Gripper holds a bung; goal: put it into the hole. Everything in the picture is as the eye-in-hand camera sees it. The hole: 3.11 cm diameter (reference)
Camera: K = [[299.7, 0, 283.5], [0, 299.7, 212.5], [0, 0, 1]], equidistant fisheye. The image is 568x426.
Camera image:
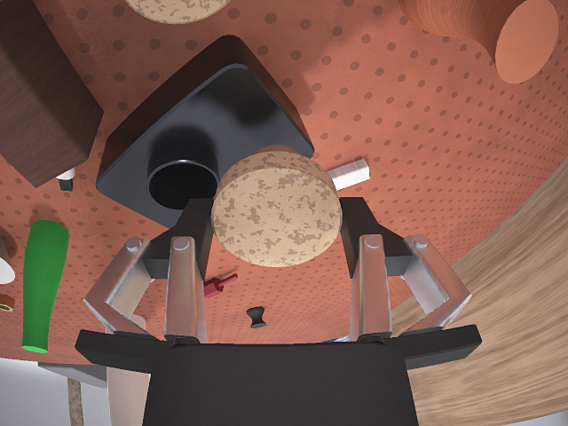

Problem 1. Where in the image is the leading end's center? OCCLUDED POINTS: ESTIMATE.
(276, 172)

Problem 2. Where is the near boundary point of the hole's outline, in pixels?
(175, 163)

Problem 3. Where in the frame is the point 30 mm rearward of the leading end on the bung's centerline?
(276, 222)

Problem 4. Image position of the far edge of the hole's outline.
(189, 209)

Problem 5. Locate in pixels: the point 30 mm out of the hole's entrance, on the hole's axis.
(185, 247)

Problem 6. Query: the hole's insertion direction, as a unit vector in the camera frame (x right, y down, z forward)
[-0.22, -0.80, 0.56]

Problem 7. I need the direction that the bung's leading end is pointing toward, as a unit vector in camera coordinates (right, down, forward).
[-0.03, -0.65, 0.76]

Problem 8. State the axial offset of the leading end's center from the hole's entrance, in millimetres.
9 mm

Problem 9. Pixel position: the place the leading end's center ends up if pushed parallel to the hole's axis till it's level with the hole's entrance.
(271, 157)

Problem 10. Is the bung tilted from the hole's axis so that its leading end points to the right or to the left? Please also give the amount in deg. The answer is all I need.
Right, 12 degrees

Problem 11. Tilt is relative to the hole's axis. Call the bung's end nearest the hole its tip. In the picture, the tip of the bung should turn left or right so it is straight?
left

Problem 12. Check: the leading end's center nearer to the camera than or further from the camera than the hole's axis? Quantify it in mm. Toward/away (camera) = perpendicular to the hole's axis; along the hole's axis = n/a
Nearer, 11 mm

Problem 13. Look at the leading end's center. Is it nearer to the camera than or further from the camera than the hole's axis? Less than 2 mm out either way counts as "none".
Nearer

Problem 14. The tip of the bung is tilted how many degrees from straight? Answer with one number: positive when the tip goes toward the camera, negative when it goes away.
-14°

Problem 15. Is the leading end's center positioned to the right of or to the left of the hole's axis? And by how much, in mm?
Right, 40 mm

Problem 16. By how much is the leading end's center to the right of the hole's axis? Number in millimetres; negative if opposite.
40
